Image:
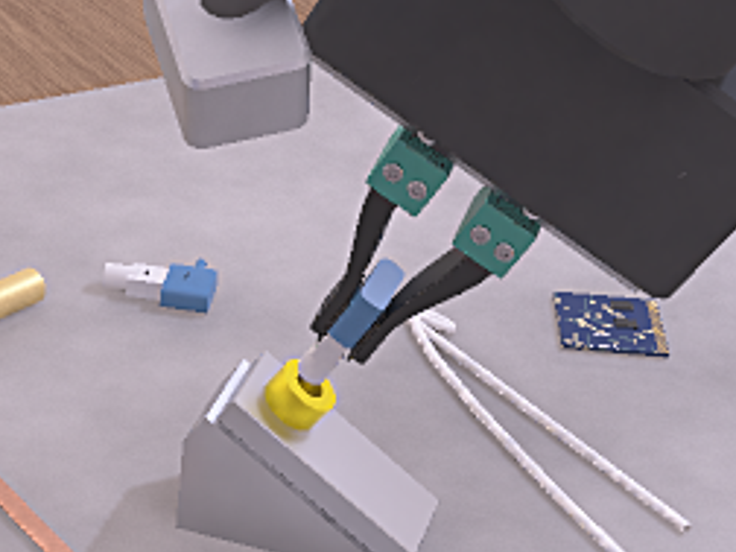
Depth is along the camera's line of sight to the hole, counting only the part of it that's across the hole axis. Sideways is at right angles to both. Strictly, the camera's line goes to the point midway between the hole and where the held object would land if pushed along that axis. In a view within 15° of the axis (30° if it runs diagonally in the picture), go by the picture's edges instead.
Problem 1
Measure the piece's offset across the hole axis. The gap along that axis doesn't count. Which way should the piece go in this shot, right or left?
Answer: It should go right.

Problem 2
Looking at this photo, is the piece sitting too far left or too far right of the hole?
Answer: It's sitting too far left.

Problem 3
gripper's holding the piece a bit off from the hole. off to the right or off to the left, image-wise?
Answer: to the left

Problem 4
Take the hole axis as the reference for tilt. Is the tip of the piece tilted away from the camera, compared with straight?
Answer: Yes

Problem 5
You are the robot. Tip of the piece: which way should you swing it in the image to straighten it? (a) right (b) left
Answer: b

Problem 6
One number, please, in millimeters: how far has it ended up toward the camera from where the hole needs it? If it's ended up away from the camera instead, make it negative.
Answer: +12.1 mm

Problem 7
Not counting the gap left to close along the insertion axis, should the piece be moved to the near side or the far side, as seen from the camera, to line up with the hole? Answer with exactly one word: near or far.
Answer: far
